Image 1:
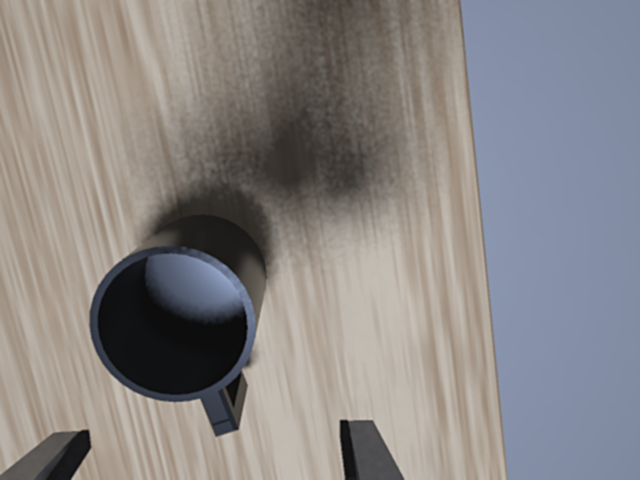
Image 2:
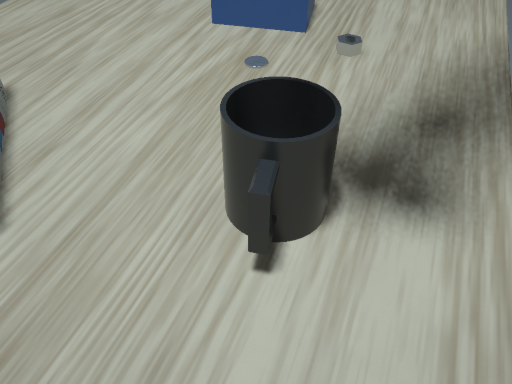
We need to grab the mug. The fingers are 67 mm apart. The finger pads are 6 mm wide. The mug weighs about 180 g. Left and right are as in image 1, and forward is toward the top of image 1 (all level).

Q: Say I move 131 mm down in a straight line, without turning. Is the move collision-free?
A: Yes
